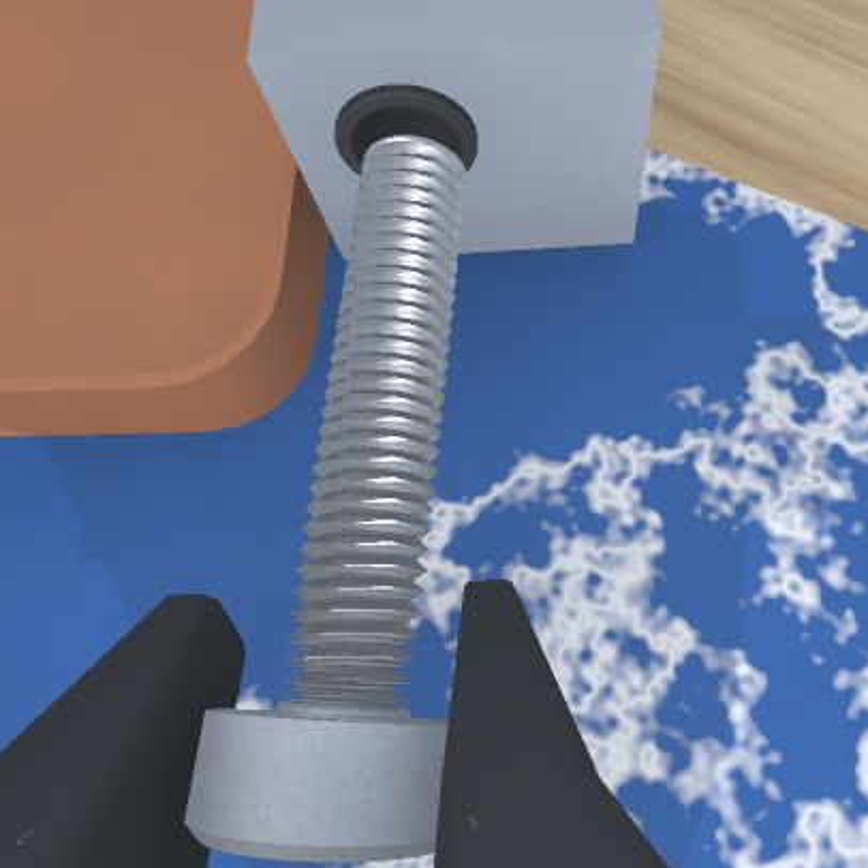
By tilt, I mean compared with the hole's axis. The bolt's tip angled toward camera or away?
toward

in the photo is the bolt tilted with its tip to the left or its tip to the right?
right

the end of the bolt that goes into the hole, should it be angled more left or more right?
left

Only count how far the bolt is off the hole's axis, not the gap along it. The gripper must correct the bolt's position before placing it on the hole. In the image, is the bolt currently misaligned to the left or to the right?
To the right
